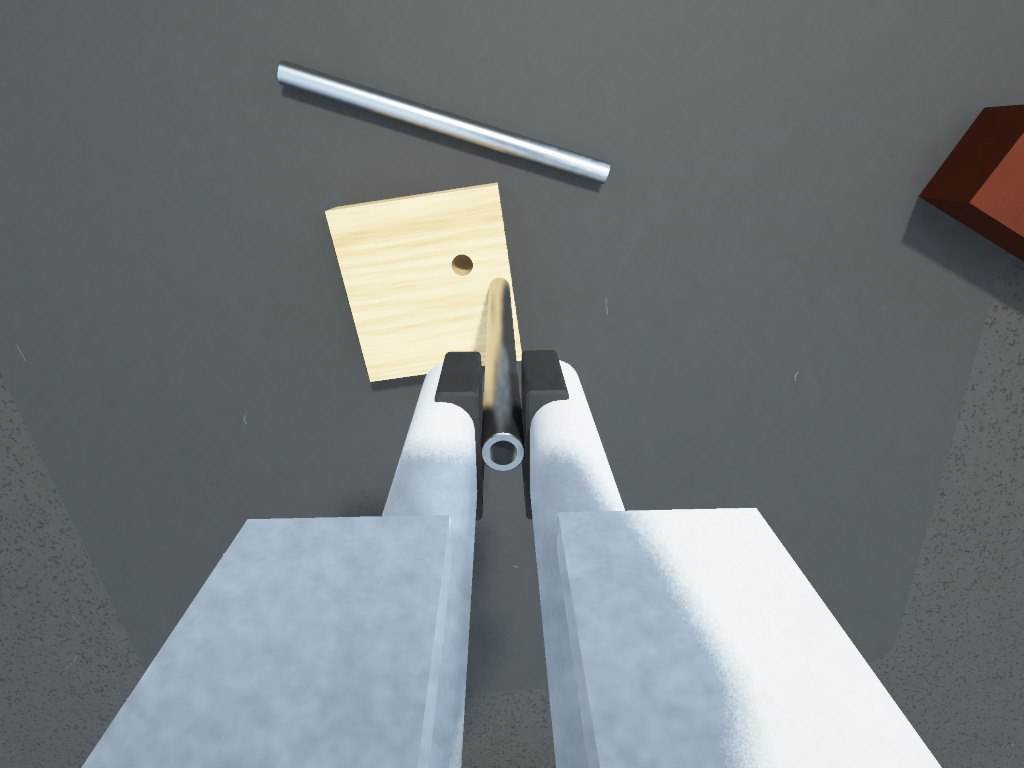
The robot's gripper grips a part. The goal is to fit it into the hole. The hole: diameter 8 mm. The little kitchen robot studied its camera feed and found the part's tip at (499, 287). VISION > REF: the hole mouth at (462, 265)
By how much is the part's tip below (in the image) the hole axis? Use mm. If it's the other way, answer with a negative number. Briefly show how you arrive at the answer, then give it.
Tip at (499, 287), hole at (462, 265)
Gap along the axis ≈ 4.7 mm
Pushed straight in, it lands at (499, 284)
Its miss has a component of 19.9 px down in the image
Scale that way ≈ 2.66 px/mm
Offset = 19.9 / 2.66 = 7.5 mm
Final answer: 7.5
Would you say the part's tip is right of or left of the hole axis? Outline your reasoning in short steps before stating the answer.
Tip at (499, 287), hole at (462, 265)
Gap along the axis ≈ 4.7 mm
Pushed straight in, it lands at (499, 284)
Its miss has a component of 36.6 px right
Scale that way ≈ 2.67 px/mm
Offset = 36.6 / 2.67 = 13.7 mm
Final answer: Right
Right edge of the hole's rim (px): (473, 265)
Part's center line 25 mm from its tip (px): (499, 306)
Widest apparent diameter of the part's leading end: 21 px
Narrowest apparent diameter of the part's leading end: 20 px
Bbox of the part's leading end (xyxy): [489, 277, 509, 298]
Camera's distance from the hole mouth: 21.0 cm
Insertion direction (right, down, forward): [-0.02, -0.40, 0.92]
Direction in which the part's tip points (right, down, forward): [-0.03, -0.40, 0.92]
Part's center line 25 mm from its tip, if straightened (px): (499, 306)
